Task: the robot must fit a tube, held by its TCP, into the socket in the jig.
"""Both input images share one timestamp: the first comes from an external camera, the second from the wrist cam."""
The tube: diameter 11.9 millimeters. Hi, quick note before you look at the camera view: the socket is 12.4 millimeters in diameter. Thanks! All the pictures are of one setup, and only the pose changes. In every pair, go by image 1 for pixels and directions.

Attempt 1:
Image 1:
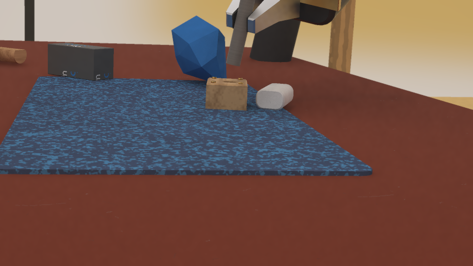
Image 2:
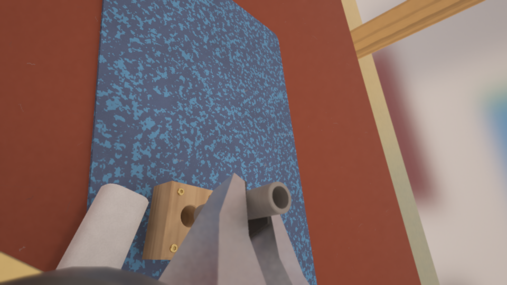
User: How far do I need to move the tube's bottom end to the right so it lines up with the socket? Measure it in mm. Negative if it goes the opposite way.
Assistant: -1.5

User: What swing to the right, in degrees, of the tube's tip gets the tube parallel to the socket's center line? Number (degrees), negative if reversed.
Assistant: 10
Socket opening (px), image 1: [230, 81]
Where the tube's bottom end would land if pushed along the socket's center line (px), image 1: [232, 81]

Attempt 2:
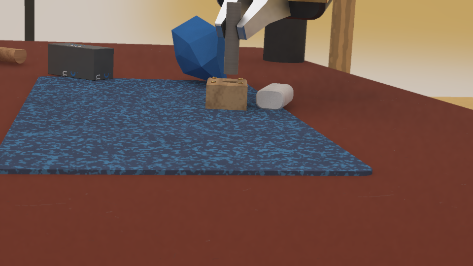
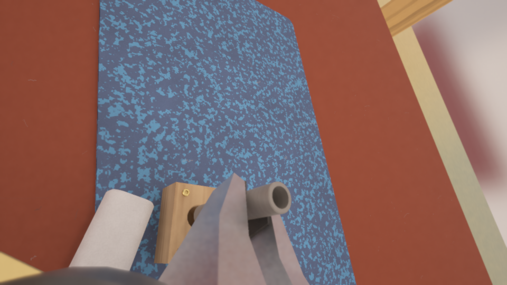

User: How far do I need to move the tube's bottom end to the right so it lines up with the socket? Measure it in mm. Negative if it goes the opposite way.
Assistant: 0.0

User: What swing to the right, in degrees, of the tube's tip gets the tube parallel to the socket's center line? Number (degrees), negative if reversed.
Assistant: 0
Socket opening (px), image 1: [230, 81]
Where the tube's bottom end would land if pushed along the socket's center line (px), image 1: [230, 81]

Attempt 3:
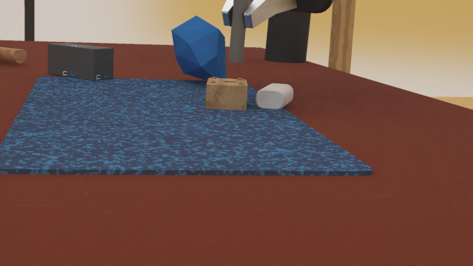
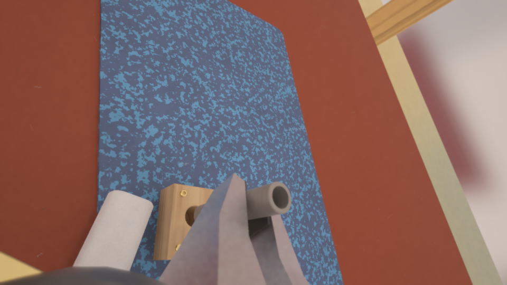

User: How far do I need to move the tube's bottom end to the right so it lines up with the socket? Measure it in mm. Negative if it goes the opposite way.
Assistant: -3.6

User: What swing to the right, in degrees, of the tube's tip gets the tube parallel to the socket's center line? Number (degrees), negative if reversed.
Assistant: 2
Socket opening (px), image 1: [230, 81]
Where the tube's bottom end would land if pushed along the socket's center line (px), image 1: [234, 81]

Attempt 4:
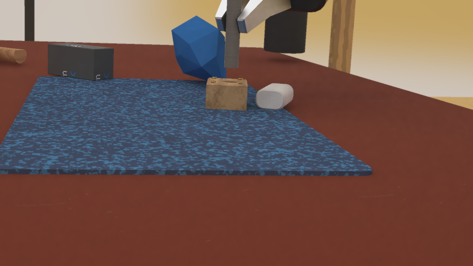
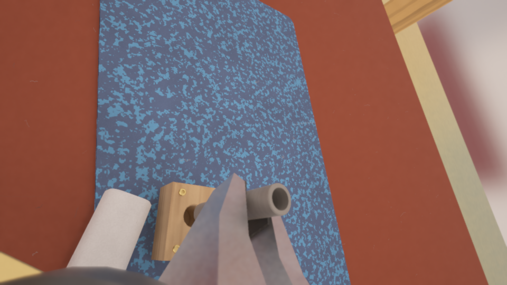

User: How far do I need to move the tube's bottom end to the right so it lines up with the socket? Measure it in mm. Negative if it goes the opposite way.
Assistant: -0.2

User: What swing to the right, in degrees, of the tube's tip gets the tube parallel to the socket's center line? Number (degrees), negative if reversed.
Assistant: 0
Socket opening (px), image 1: [230, 81]
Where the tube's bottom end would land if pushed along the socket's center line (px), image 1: [230, 81]

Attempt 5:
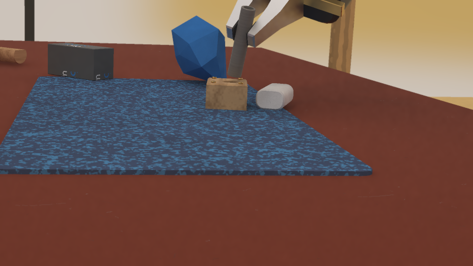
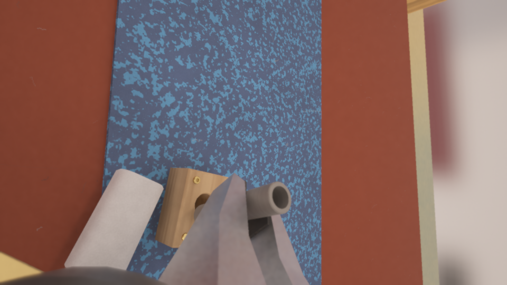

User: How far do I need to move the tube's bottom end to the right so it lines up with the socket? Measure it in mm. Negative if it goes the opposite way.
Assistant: -3.0

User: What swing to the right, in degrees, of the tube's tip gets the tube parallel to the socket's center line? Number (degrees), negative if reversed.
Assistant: 9
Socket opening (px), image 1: [230, 81]
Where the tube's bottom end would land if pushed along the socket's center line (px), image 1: [233, 81]
